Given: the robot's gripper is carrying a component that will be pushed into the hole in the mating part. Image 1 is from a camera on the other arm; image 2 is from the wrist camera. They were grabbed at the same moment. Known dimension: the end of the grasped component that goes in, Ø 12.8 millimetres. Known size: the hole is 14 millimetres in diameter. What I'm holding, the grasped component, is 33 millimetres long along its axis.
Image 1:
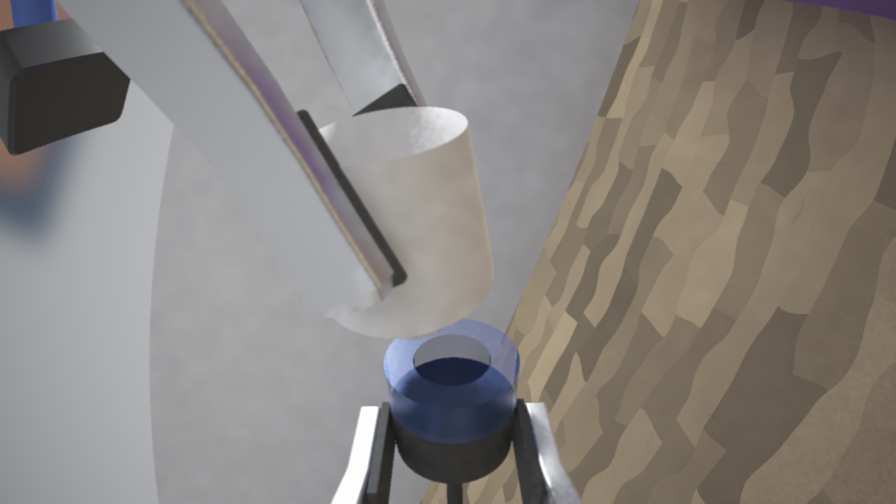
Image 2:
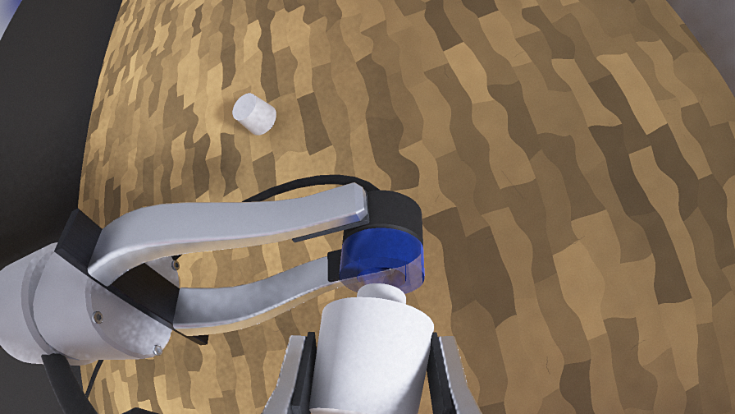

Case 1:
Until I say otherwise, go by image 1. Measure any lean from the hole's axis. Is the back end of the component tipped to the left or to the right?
left
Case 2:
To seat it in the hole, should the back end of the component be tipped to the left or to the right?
right
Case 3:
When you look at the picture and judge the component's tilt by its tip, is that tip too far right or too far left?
The tip is too far right.
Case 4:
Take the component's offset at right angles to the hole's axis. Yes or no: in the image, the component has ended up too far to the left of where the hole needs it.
Yes
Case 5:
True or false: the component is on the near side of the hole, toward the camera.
False
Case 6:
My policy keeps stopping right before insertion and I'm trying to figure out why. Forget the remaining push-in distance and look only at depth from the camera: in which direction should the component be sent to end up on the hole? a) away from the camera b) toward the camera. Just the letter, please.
b
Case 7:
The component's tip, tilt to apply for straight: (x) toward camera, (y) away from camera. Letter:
x
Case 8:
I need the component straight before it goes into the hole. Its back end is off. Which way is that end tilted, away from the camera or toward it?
Toward the camera.
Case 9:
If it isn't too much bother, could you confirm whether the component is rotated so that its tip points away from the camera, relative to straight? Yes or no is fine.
Yes
